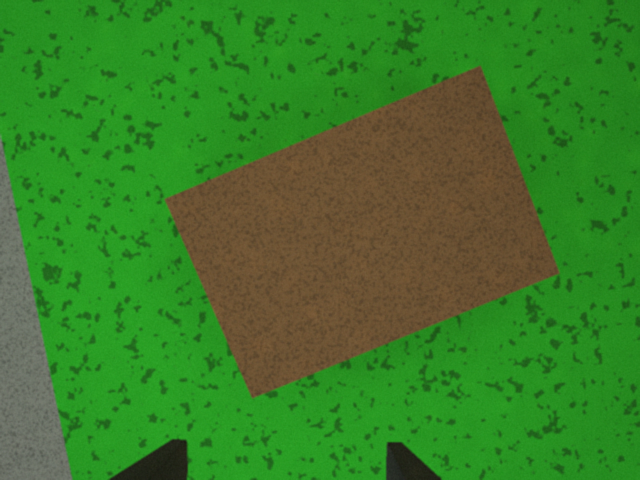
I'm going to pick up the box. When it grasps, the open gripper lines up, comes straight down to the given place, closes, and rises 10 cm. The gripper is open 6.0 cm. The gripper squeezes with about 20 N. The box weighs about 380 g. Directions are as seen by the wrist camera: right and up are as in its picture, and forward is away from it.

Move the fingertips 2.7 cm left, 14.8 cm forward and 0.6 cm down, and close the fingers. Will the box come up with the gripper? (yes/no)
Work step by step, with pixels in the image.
Open fingertips: [215, 352] and [309, 354]
Their height above the table: 3.3 cm
Way in: a finger hits the box at [314, 367].
Answer: no
